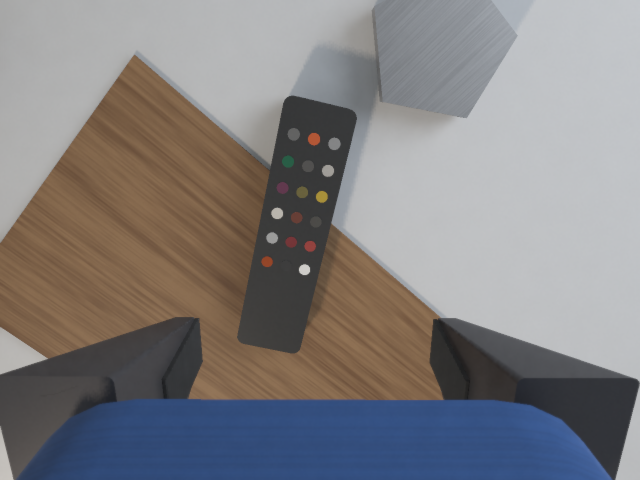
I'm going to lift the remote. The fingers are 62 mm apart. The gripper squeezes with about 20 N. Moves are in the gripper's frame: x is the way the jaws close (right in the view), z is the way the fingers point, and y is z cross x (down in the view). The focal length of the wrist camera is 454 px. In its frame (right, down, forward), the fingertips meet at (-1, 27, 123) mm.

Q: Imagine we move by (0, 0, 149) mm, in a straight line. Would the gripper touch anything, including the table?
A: No.

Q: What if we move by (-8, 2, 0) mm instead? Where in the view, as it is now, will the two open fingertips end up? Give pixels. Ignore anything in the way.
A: (172, 345) and (401, 346)

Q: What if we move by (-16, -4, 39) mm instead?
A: (183, 271) and (360, 272)
